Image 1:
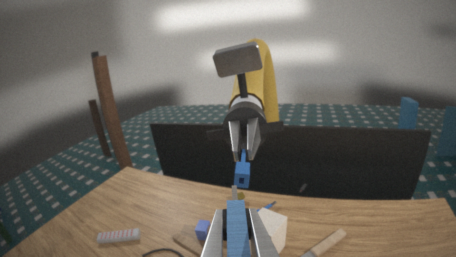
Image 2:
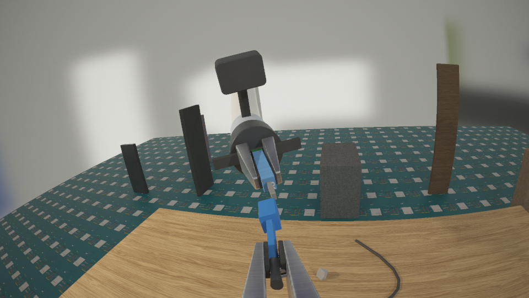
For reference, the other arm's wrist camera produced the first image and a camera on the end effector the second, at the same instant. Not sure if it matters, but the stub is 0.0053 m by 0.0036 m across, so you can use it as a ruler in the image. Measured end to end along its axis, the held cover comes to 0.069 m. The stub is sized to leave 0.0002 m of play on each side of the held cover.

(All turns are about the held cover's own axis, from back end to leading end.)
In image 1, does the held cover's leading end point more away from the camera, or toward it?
Toward
